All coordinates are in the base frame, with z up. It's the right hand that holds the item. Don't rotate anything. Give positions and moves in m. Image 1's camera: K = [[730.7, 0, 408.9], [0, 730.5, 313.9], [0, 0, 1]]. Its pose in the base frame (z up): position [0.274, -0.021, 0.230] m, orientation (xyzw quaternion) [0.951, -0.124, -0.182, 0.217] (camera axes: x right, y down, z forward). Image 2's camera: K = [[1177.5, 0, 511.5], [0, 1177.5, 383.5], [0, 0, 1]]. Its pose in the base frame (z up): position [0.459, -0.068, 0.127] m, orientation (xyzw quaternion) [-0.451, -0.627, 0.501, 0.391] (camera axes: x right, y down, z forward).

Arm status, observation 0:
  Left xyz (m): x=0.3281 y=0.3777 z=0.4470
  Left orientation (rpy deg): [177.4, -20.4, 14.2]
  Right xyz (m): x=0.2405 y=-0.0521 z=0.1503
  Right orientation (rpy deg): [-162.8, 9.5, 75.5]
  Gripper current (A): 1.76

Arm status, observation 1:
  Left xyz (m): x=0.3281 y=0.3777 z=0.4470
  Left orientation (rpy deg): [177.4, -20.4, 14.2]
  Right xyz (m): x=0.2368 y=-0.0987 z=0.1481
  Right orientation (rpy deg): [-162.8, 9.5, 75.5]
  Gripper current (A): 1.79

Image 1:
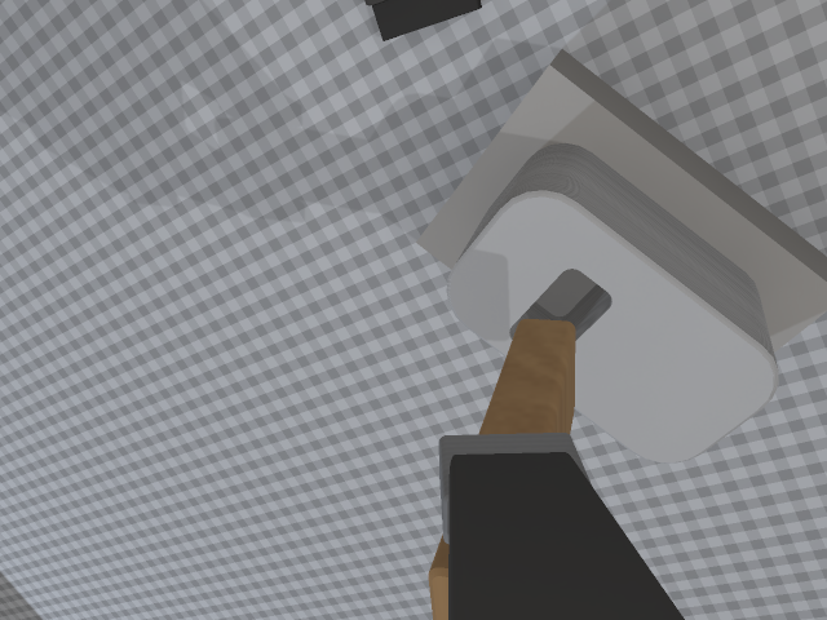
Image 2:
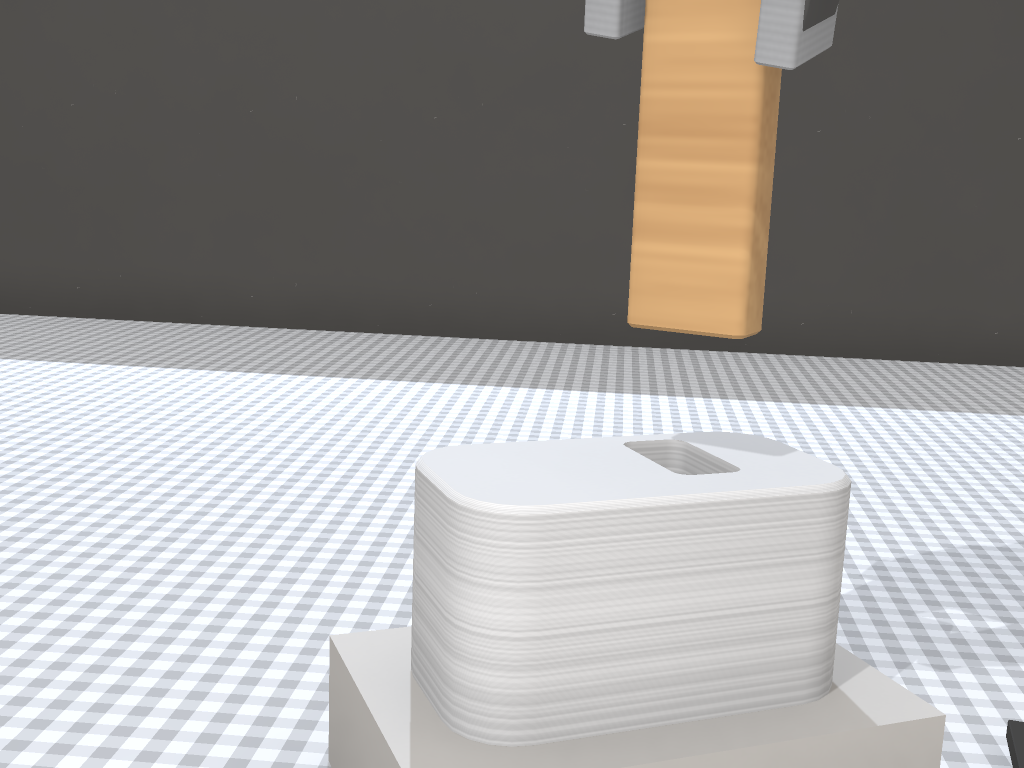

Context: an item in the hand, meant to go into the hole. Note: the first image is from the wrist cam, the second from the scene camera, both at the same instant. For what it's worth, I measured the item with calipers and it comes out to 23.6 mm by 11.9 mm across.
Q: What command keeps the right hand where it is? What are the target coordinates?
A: x=0.2368 y=-0.0987 z=0.1481
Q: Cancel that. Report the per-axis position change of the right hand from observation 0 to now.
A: x=-0.0037 y=-0.0466 z=-0.0022
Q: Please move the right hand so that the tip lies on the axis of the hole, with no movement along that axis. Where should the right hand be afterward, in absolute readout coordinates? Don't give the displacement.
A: x=0.2361 y=-0.0998 z=0.1481
